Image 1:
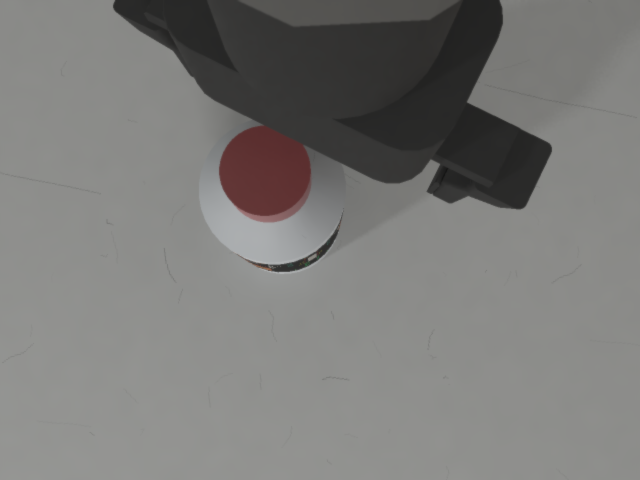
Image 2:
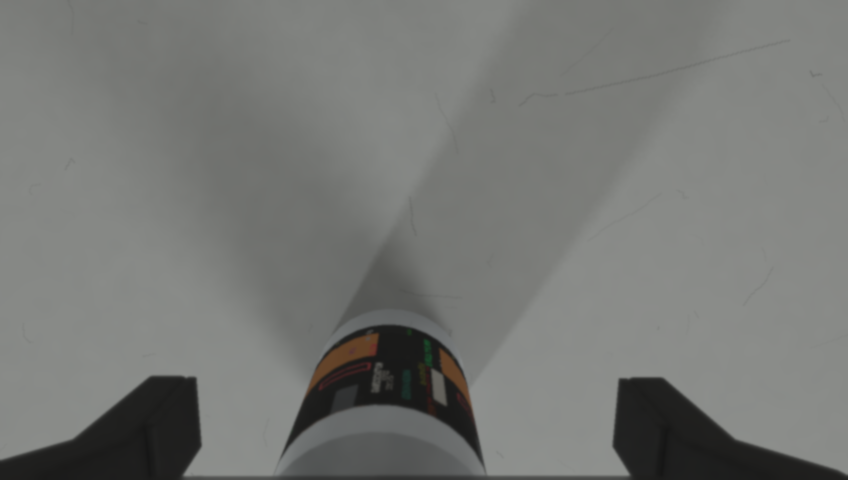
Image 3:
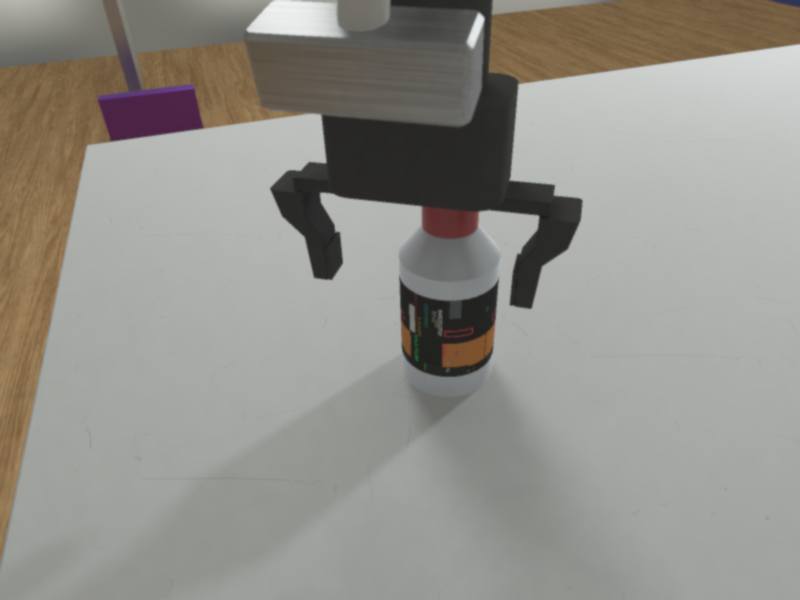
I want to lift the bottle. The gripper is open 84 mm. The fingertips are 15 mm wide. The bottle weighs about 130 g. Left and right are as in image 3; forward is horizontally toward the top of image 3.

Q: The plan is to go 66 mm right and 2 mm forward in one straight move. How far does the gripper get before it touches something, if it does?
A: About 30 mm
